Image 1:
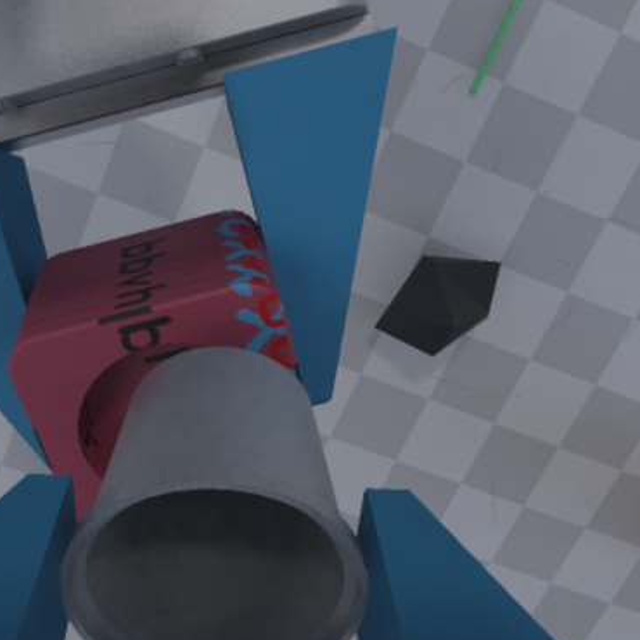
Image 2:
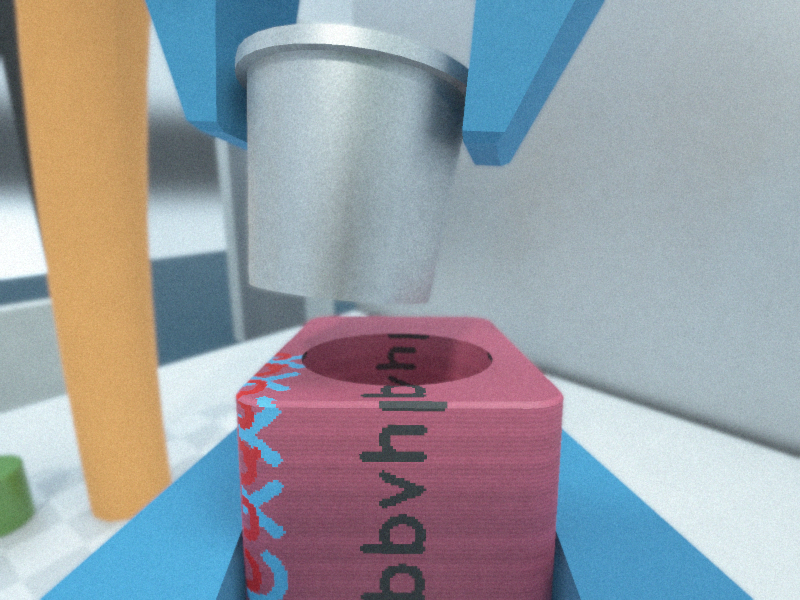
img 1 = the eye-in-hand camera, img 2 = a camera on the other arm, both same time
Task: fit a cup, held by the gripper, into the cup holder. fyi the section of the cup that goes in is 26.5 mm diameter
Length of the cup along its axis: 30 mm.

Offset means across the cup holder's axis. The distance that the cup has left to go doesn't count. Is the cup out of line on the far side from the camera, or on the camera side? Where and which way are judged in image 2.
On the camera side, 6.7 mm.
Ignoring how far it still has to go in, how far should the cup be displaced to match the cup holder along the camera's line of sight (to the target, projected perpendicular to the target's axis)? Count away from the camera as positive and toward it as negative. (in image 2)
+6.7 mm
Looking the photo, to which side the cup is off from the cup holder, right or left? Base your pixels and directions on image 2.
Left
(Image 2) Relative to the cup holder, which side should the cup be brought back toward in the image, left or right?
Right
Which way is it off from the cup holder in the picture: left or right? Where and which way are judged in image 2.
Left
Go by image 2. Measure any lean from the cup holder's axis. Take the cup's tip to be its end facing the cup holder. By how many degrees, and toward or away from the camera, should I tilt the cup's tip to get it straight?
2.6 degrees, away from the camera.
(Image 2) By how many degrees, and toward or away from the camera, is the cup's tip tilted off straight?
2.6 degrees, toward the camera.
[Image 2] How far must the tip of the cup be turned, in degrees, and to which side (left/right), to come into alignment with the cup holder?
6.3 degrees, right
